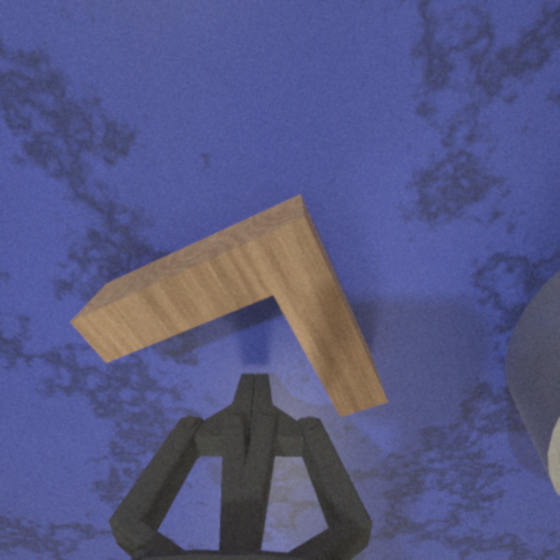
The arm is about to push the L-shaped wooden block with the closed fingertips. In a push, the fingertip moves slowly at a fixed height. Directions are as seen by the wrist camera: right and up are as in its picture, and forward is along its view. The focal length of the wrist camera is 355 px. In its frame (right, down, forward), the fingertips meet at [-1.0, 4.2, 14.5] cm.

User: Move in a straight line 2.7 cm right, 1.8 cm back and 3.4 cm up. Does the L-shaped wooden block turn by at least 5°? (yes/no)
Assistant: yes

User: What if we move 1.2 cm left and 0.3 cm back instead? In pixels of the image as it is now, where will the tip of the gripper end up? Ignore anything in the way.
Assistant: [224, 385]
